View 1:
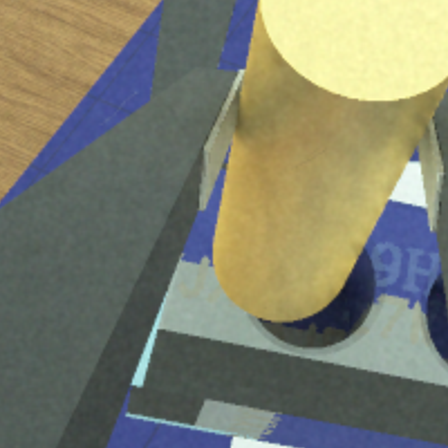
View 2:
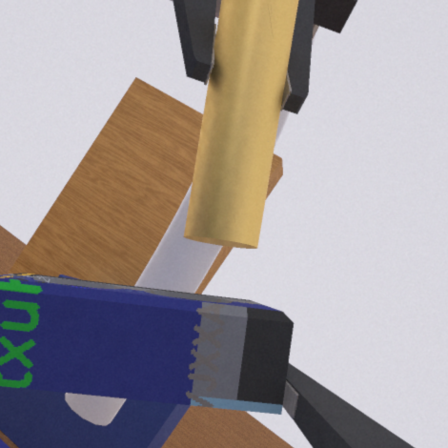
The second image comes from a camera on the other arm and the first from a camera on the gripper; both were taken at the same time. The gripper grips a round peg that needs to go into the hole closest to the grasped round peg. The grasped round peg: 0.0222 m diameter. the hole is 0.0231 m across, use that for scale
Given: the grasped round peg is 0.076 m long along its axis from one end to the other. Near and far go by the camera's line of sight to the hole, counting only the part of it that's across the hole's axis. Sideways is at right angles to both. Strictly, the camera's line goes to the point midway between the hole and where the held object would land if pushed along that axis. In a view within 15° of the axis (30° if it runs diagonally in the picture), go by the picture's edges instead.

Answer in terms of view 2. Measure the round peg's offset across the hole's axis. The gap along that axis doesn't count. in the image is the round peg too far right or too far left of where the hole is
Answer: too far right
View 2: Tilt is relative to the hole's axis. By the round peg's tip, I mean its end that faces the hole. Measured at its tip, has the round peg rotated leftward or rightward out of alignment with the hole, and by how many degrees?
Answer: Leftward, 2°
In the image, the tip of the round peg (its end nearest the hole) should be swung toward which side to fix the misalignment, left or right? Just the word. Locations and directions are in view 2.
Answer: right
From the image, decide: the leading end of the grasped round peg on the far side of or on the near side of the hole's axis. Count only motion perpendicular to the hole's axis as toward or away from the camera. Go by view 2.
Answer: far side
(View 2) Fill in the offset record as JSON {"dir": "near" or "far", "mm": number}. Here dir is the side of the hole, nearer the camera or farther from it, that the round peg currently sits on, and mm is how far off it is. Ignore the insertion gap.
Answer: {"dir": "far", "mm": 4}
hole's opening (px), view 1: (313, 278)
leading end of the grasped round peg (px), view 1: (282, 251)
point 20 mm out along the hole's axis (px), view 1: (335, 238)
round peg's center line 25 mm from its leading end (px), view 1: (303, 192)
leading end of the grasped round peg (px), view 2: (220, 242)
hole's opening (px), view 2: (188, 296)
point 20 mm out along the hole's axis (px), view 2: (197, 228)
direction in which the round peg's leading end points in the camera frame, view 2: [-0.16, 0.99, 0.03]
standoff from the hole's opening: 17 mm
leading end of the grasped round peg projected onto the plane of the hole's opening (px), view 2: (213, 298)
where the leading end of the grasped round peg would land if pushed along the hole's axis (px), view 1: (267, 283)
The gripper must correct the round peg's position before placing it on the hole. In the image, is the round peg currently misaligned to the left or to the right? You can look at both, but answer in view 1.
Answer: To the left
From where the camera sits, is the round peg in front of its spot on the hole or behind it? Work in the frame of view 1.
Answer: in front
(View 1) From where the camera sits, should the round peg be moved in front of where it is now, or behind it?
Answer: behind
